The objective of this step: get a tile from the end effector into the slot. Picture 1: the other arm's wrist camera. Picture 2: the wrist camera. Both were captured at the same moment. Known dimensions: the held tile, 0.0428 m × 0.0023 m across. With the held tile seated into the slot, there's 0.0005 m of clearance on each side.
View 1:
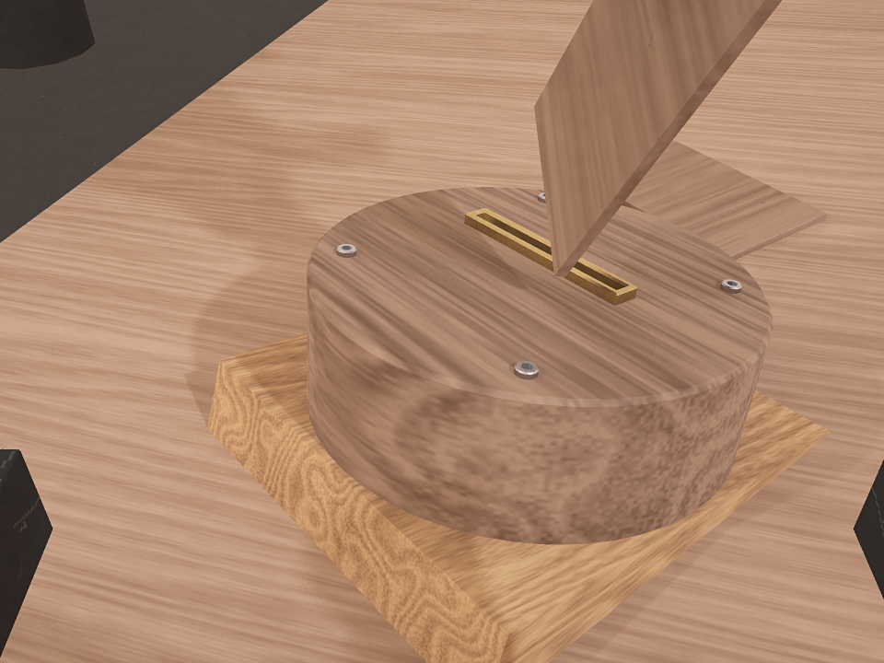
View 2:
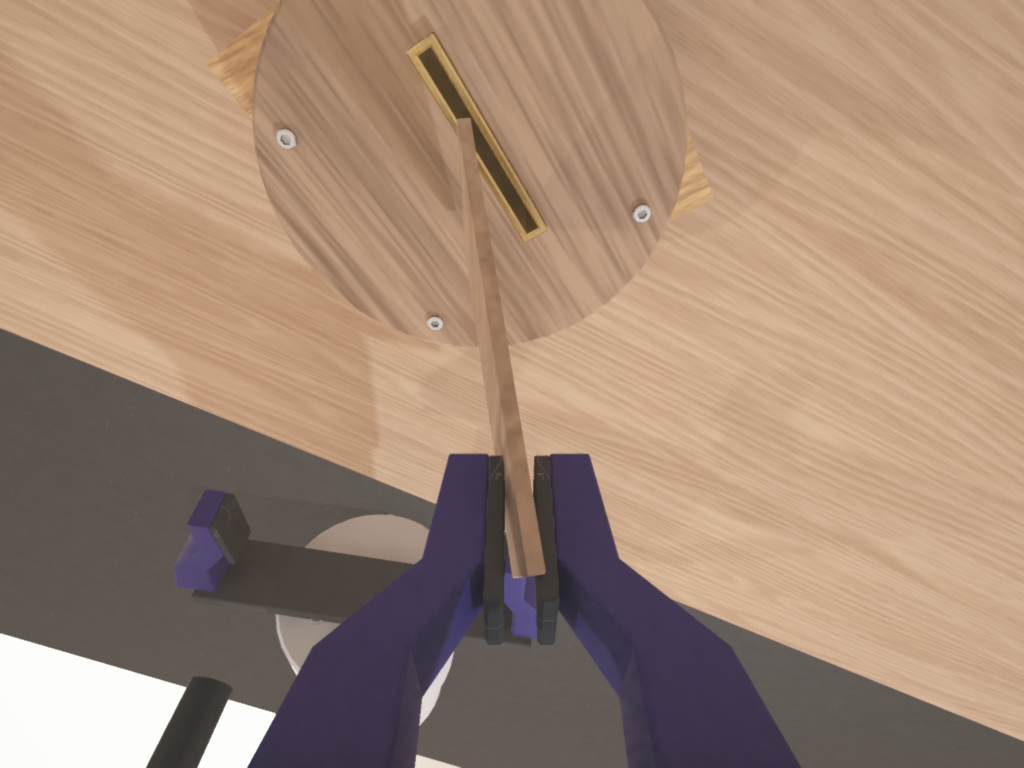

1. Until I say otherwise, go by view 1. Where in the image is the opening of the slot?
[545, 246]
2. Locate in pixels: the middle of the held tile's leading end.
[548, 188]
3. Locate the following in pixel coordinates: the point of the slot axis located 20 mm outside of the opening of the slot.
[558, 159]
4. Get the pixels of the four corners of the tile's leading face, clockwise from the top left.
[533, 107], [543, 108], [564, 277], [553, 276]
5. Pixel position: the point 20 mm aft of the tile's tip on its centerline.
[589, 124]
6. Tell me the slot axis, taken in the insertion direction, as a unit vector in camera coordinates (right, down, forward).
[-0.07, 0.86, 0.50]
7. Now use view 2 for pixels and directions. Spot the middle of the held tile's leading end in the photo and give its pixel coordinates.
[467, 200]
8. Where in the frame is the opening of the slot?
[483, 150]
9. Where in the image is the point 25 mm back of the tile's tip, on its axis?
[484, 309]
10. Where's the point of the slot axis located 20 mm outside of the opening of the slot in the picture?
[479, 182]
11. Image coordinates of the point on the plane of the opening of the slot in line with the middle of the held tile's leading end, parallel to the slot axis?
[471, 173]
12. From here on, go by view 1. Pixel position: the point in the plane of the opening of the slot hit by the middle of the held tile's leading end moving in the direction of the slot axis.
[538, 256]
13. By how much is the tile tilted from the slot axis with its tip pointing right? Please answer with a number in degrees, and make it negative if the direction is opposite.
-17
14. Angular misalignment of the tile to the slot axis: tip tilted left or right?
Left
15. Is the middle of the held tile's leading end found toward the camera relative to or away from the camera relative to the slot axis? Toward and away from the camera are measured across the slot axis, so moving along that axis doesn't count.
Toward
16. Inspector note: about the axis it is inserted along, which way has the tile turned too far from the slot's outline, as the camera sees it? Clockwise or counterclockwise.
clockwise
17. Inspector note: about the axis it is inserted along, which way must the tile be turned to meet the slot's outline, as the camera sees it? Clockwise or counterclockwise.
counterclockwise
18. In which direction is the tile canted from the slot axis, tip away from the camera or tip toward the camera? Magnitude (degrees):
28° away
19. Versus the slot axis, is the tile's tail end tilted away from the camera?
No
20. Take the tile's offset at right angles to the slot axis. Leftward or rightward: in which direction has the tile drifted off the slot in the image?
Leftward
